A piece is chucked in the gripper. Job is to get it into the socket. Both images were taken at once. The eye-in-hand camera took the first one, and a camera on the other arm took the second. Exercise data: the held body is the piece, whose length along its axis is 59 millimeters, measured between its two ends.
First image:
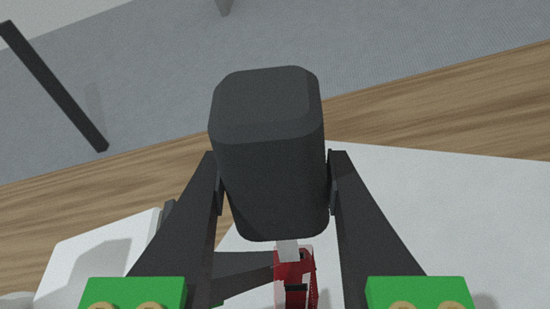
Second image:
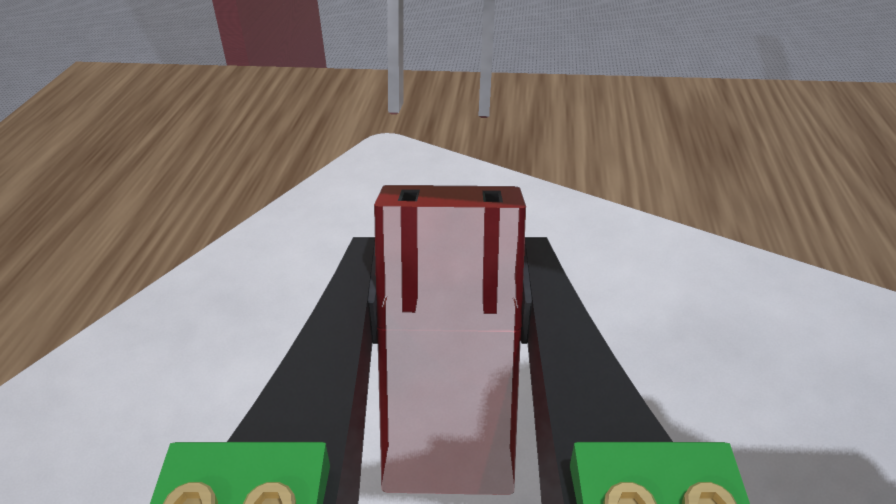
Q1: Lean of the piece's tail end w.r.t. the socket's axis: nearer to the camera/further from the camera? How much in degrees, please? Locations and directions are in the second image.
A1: Nearer, 7.1°
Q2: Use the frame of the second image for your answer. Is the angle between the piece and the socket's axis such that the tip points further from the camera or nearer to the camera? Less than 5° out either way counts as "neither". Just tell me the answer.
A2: Further
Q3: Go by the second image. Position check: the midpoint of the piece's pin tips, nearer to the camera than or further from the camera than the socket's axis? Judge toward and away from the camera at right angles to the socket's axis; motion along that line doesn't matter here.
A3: Nearer
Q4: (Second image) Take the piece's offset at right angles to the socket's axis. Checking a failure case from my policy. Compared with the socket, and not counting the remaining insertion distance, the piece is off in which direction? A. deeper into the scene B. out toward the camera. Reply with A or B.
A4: B
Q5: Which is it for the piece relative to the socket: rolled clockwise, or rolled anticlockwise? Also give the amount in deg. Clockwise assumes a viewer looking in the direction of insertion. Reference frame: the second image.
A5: Clockwise, 1.8°
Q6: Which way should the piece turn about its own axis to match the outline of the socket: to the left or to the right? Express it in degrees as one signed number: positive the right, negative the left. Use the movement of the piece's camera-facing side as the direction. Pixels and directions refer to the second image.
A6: 1.8
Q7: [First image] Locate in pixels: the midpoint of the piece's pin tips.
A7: (289, 243)
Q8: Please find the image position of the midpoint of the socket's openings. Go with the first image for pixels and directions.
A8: (295, 271)
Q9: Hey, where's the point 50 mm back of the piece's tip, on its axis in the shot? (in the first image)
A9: (268, 124)
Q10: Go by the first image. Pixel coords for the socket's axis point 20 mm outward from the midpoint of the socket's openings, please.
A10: (296, 233)
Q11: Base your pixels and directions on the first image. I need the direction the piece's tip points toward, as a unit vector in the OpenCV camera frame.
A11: [0.12, 0.73, 0.67]
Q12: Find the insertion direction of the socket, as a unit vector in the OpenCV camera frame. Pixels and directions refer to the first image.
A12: [0.00, 0.75, 0.66]
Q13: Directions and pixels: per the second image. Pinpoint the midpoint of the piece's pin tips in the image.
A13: (440, 111)
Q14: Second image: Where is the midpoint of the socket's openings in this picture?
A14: (450, 195)
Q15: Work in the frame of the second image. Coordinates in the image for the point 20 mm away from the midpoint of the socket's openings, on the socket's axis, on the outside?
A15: (451, 60)
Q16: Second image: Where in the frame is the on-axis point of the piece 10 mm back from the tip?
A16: (441, 40)
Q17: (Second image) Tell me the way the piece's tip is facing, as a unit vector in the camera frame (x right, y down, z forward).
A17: [-0.03, 0.90, 0.43]
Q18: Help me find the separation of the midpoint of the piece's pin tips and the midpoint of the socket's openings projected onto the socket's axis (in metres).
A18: 0.013 m
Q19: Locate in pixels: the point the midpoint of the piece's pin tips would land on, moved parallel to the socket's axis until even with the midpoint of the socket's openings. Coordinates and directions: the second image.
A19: (439, 198)
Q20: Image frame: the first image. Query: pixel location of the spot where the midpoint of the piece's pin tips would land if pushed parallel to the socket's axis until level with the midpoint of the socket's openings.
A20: (288, 267)
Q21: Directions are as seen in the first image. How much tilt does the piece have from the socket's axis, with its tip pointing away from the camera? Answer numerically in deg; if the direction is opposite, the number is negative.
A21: 1.9
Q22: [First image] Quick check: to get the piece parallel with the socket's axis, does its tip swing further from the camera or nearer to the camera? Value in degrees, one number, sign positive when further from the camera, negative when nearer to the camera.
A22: -1.9
